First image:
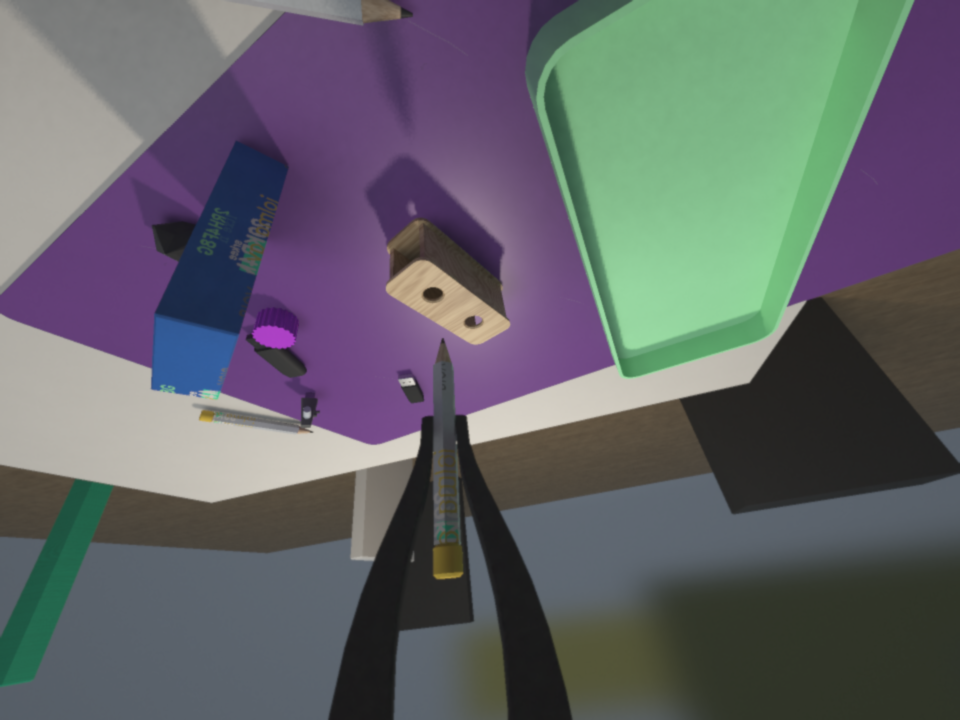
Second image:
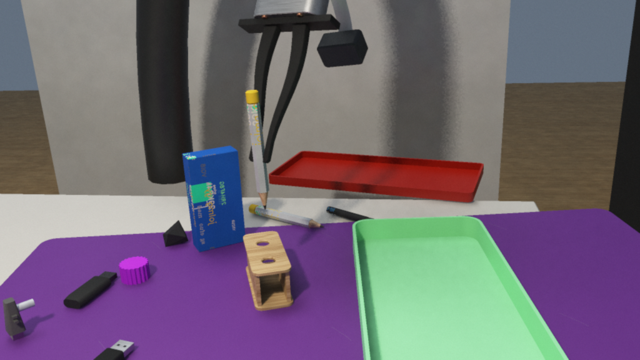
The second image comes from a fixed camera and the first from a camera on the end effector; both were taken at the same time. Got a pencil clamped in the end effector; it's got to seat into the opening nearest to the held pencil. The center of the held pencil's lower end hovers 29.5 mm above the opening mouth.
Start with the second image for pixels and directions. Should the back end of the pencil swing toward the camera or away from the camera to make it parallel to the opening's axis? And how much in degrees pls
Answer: 1 degree toward
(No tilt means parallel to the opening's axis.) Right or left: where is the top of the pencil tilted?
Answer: left
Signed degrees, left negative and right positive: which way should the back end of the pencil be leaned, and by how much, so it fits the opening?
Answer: +2°
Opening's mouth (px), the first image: (433, 295)
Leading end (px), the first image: (442, 338)
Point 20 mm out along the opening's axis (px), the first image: (435, 325)
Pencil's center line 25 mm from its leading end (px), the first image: (443, 385)
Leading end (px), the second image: (265, 209)
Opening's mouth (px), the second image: (263, 242)
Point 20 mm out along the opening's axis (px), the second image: (261, 220)
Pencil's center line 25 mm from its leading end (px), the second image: (261, 180)
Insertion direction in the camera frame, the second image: [0.04, 0.94, 0.33]
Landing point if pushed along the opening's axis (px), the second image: (267, 242)
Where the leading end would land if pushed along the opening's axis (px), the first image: (439, 292)
